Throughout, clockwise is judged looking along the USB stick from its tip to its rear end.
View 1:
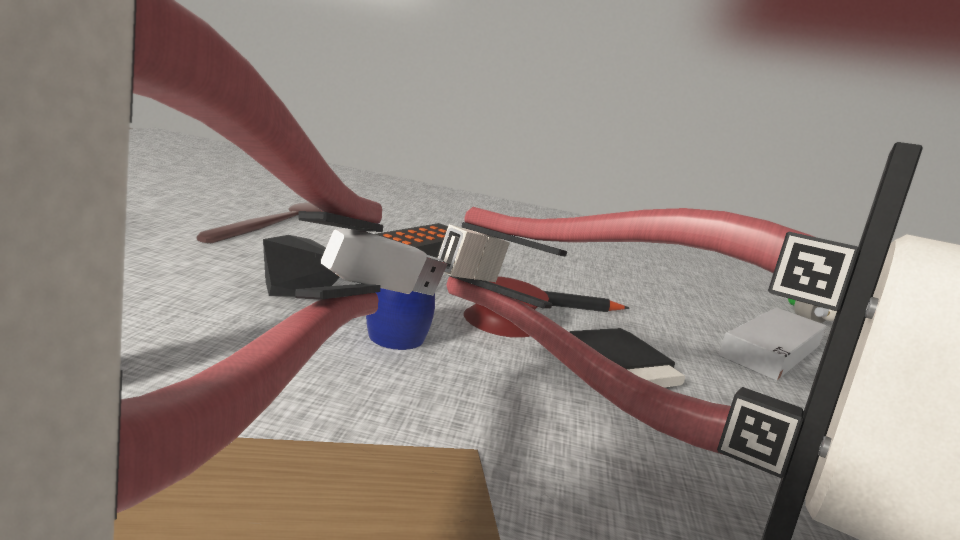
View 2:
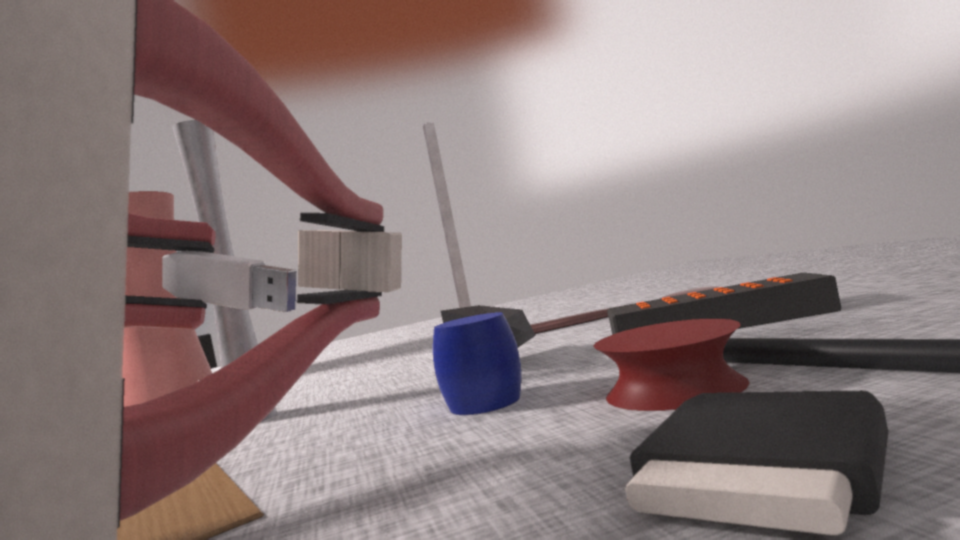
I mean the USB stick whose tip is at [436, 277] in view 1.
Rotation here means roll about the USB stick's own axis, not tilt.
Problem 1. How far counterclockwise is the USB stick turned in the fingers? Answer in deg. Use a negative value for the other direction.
20
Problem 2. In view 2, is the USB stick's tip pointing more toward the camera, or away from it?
Toward
